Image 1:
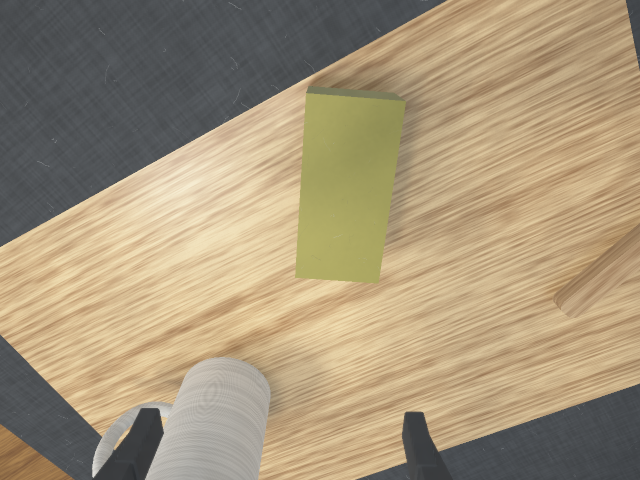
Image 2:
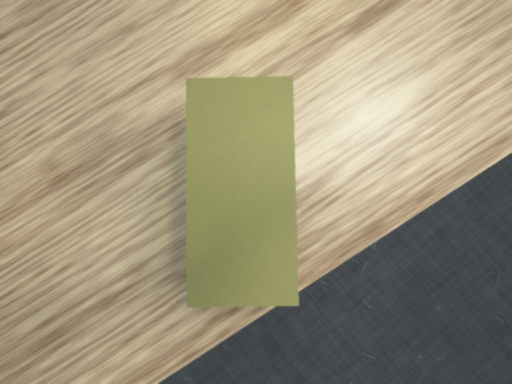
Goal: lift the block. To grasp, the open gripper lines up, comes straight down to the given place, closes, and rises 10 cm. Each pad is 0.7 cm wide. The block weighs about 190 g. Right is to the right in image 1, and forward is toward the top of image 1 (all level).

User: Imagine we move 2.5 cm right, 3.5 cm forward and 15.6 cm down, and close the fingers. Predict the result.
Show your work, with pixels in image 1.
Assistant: Open fingertips: (289, 158) and (405, 159)
Their height above the table: 2.0 cm
Way in: clear.
The fingers overlap it by 2.0 cm from their tips.
Width at the pads: 4.9 cm
Once gripped, the pads press on it head-on.
Weight: about 190 g
Center of mass: (344, 186), 1.6 cm horizontally from the middle of where it's gripped
The pads can hold that.
Answer: It's held firmly, and lifts cleanly.

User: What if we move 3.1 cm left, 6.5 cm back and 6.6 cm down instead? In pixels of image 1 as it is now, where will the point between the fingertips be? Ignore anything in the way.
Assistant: (233, 412)

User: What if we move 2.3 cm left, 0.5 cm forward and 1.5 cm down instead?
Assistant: (211, 368)
